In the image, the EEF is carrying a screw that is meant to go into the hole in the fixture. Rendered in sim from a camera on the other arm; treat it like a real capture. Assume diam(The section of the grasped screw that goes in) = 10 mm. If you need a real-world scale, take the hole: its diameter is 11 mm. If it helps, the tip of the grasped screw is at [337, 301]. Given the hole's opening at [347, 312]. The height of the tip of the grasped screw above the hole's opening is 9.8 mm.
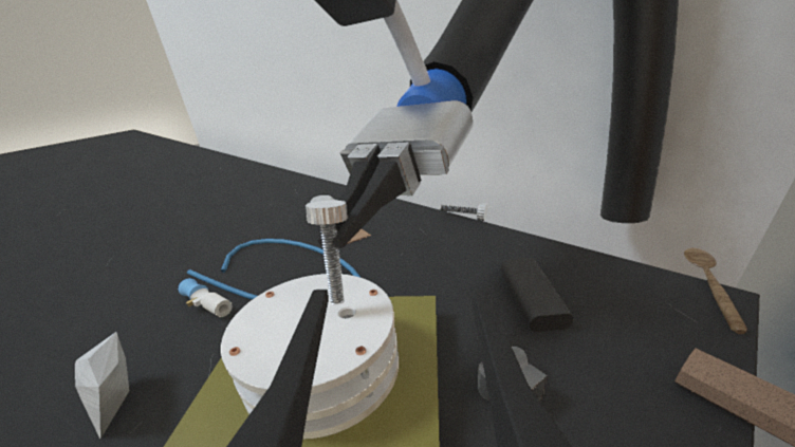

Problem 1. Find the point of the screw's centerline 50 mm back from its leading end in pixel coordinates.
[328, 229]
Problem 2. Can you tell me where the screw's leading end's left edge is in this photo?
[330, 303]
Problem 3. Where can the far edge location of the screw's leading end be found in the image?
[336, 298]
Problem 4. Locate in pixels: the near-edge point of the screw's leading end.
[338, 305]
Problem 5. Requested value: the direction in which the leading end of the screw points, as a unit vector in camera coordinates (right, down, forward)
[0.04, 0.93, 0.36]
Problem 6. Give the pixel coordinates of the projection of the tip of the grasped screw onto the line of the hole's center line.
[344, 301]
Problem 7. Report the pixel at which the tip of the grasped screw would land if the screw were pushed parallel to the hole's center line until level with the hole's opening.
[339, 313]
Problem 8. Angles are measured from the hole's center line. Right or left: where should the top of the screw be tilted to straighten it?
left
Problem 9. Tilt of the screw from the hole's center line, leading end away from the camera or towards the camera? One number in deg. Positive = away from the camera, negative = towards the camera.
-11
